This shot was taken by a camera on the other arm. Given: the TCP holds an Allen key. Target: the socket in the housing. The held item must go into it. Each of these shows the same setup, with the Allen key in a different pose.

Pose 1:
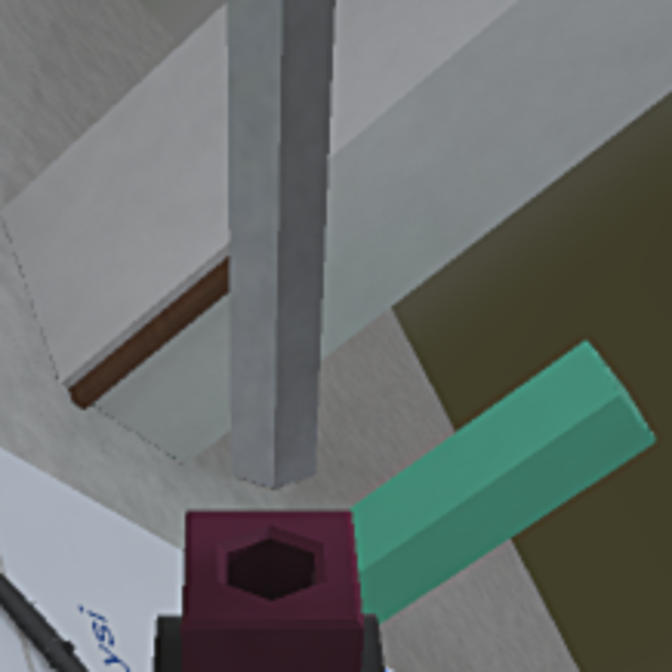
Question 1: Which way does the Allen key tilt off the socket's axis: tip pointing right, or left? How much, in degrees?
0°

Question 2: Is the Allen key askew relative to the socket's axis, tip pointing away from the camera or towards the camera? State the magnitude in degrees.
0°

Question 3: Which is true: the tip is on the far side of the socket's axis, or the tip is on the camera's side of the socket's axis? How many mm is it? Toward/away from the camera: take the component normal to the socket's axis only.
0.0 mm

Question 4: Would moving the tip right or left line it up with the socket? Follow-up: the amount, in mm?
0.0 mm
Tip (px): (272,466)

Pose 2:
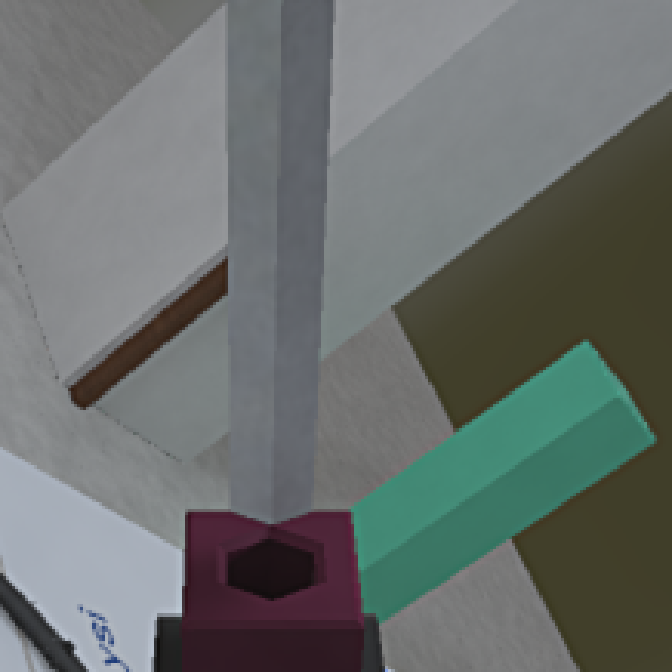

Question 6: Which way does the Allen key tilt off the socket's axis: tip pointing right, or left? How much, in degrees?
0°

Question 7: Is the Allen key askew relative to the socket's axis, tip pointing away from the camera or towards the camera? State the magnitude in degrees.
0°

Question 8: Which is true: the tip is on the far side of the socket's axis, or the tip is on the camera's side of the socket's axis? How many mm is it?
0.0 mm

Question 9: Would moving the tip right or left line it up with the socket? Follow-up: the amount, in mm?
0.1 mm right
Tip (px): (271,501)

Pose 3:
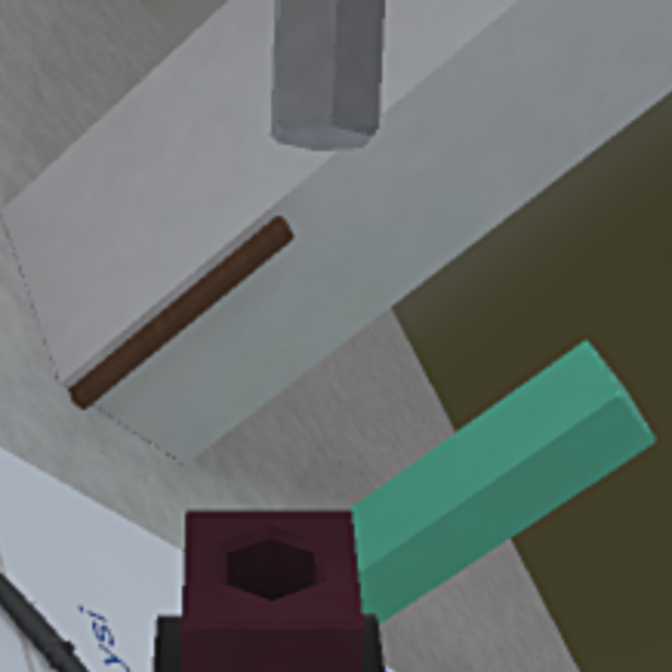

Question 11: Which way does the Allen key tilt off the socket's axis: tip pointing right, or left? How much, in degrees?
1° left

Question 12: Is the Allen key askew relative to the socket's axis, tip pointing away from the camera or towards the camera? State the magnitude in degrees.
35° towards

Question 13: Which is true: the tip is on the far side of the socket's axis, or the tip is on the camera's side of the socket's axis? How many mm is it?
1.5 mm to the camera's side

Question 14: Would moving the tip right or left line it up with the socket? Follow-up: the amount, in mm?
2.0 mm left
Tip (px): (323,139)

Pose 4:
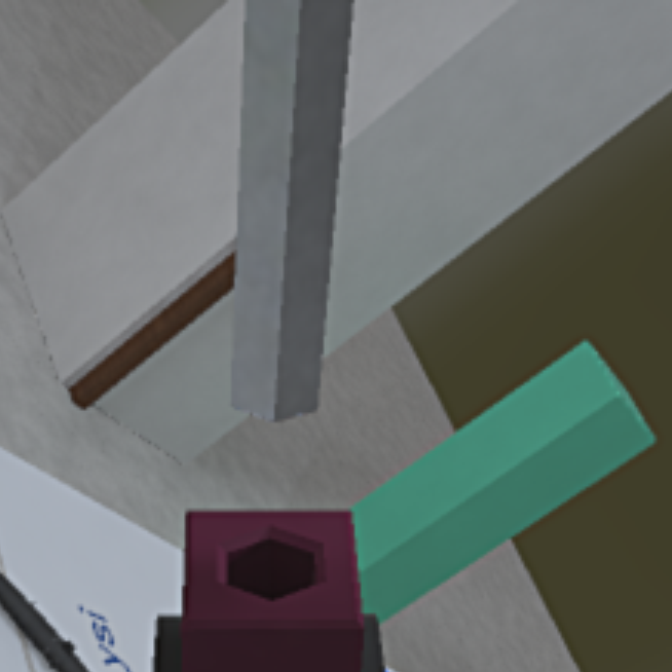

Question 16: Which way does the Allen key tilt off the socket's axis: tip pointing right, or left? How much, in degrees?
2° left

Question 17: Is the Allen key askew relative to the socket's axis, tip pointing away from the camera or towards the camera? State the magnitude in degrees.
0°

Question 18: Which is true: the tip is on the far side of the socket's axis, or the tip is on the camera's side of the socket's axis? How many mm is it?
0.1 mm to the far side

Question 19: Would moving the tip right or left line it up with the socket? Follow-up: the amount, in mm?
0.0 mm
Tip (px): (274,399)

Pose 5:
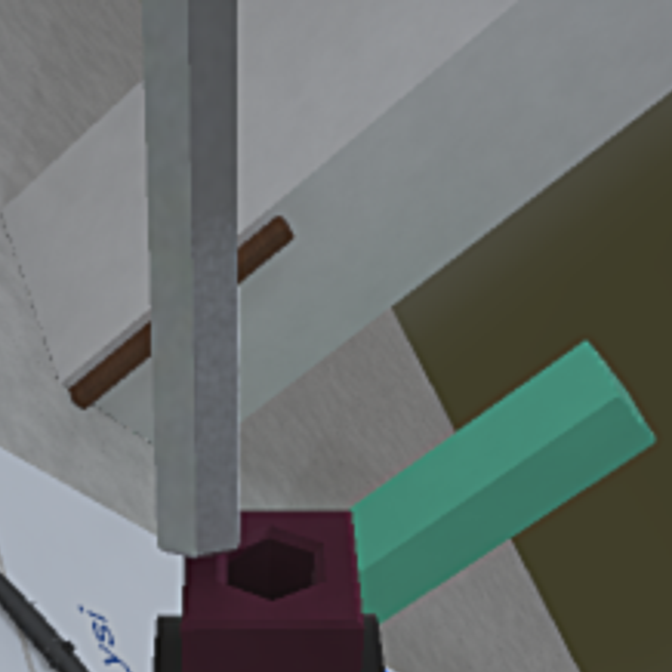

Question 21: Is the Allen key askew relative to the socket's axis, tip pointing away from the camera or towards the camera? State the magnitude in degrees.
19° towards

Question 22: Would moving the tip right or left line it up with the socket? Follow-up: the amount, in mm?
4.1 mm right
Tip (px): (198,546)

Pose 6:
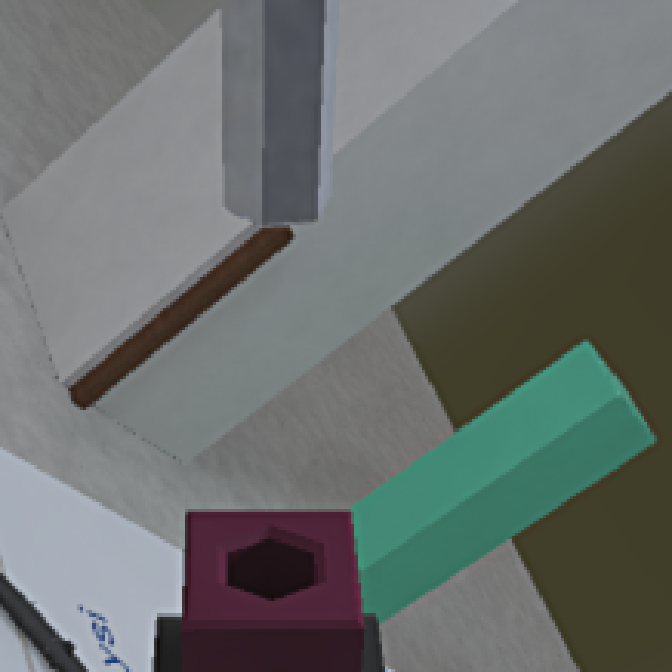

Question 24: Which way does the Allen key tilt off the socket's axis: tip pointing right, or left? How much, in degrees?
0°

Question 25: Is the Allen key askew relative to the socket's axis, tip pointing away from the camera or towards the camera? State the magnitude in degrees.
0°

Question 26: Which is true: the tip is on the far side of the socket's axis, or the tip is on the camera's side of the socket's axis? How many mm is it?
0.2 mm to the far side

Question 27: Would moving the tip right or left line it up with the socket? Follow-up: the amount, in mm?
0.0 mm
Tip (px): (277,208)

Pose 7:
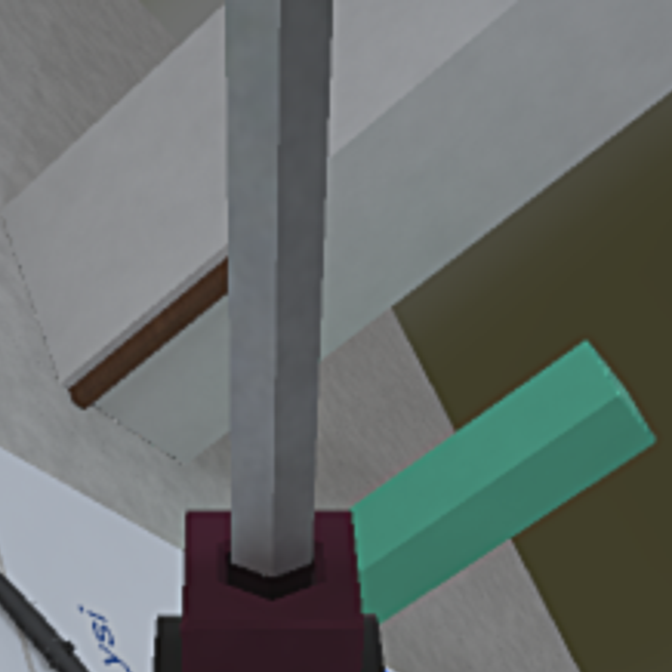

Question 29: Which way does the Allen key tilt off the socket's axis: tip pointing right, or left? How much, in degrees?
0°

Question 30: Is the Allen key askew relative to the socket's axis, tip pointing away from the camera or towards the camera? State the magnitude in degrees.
0°

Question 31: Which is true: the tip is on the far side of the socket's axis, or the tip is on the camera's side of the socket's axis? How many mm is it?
0.0 mm

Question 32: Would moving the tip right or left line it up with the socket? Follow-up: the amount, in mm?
0.0 mm
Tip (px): (271,553)

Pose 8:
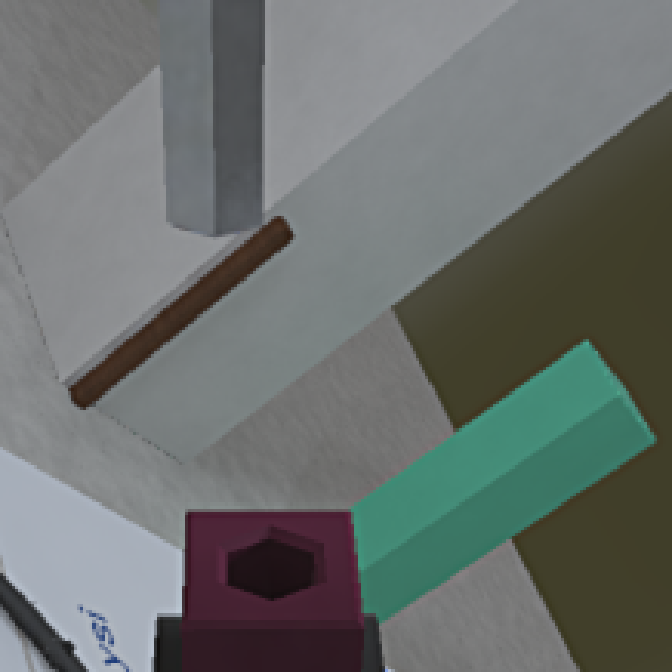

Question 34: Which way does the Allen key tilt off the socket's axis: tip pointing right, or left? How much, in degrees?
0°

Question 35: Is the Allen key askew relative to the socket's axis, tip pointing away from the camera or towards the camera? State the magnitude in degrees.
0°

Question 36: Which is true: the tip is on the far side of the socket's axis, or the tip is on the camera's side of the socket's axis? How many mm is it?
1.2 mm to the far side

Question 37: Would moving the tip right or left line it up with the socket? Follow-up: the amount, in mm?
2.9 mm right
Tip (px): (215,217)
